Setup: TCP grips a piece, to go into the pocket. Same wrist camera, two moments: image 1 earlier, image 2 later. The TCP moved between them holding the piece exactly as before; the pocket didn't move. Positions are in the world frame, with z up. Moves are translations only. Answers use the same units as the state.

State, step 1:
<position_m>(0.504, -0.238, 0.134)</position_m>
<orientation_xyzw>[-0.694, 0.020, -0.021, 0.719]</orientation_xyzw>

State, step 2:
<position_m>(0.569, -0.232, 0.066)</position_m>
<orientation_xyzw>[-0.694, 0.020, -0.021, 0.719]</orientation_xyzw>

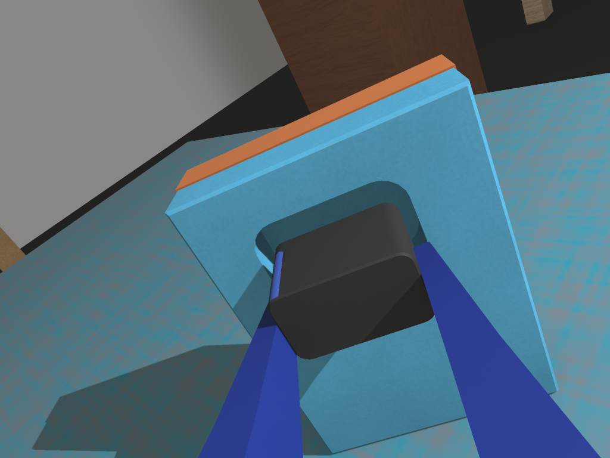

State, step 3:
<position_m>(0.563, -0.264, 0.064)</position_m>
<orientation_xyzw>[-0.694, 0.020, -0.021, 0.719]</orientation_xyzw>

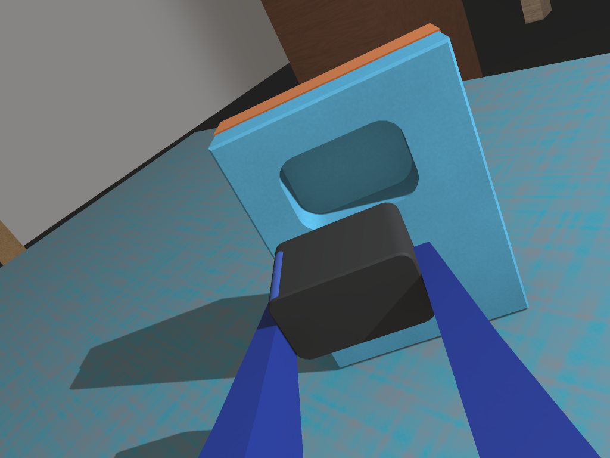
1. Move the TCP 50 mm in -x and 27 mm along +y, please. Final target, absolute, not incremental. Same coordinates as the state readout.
(0.513, -0.237, 0.064)

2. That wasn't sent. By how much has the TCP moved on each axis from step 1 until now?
(0.059, -0.026, -0.070)
